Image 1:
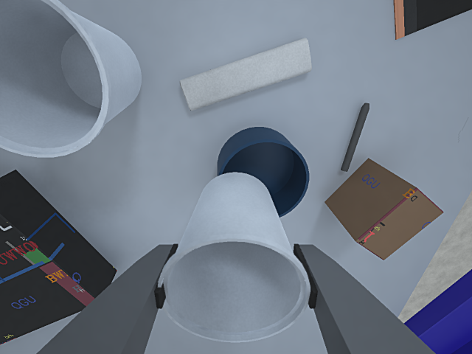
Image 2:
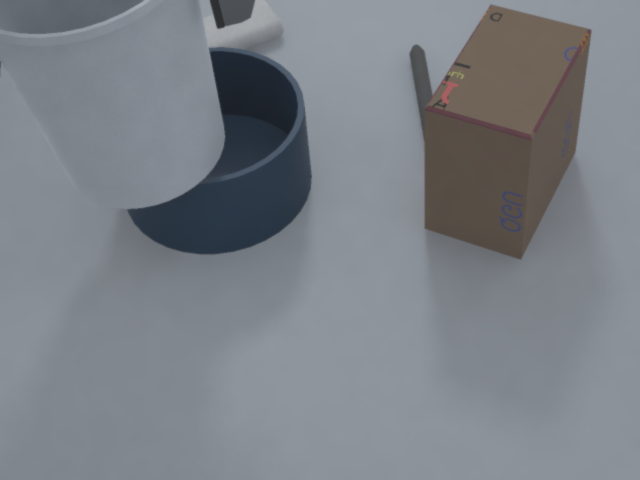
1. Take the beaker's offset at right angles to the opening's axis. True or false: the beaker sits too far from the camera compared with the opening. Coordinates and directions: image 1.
True
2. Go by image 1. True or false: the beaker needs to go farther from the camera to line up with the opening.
False
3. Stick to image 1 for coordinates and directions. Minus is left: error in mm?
-16.6 mm
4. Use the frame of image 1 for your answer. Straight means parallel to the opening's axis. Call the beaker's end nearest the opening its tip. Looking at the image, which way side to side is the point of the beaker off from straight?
Right
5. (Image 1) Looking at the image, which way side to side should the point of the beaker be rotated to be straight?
Left
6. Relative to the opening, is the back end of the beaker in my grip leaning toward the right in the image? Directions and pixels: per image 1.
No
